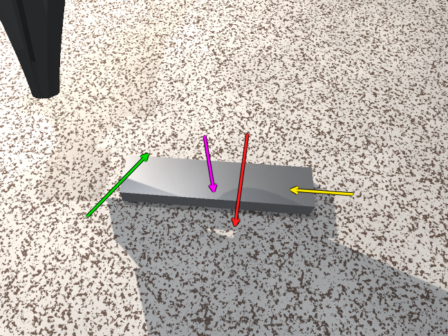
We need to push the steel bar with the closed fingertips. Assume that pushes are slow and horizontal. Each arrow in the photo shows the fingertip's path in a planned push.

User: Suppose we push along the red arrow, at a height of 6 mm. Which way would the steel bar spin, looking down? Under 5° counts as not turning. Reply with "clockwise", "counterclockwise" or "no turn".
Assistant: clockwise
